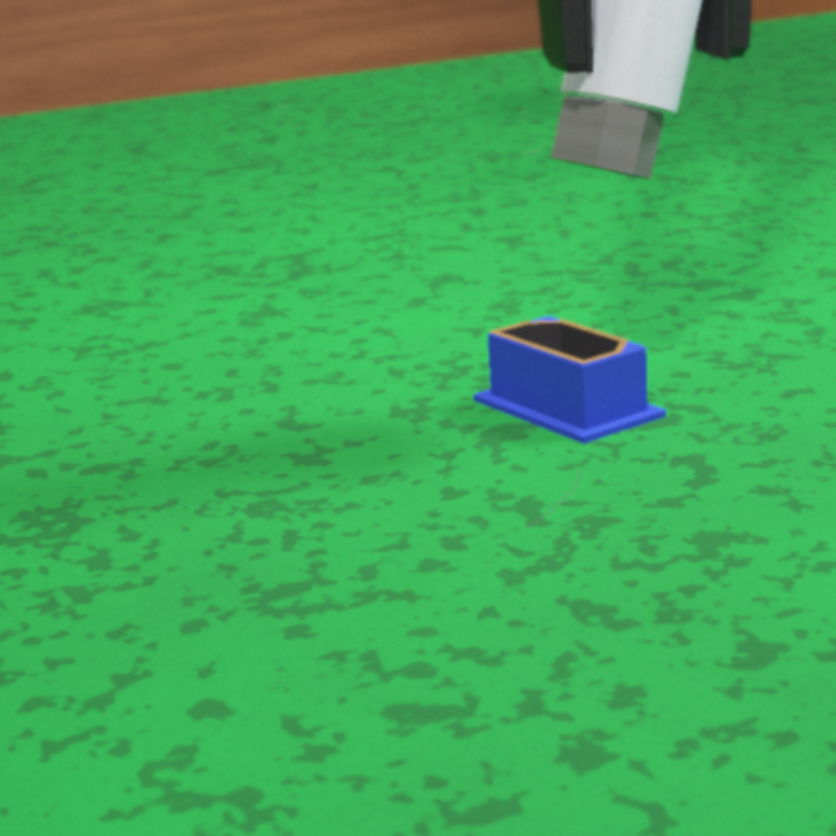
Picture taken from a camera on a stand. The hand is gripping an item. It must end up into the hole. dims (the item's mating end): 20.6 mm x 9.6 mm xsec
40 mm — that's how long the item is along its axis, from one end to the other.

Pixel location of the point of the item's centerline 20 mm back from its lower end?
(633, 29)
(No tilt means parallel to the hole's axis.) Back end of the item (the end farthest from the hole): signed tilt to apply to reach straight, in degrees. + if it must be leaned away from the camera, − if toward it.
-12°
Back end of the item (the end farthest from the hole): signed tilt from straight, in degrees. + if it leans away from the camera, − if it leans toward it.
12°
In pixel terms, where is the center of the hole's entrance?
(565, 338)
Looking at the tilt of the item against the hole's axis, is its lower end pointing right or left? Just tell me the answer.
Left
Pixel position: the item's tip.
(602, 169)
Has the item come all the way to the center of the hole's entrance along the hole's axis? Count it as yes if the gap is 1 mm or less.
No
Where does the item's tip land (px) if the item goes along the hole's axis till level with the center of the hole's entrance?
(607, 341)
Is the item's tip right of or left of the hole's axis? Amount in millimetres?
Right, 6.5 mm
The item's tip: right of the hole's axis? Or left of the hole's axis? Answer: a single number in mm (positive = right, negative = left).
+6.5
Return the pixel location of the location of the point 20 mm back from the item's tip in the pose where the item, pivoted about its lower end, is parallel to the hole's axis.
(598, 26)
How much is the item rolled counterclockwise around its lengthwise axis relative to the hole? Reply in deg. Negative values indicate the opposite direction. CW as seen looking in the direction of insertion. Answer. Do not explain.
-22
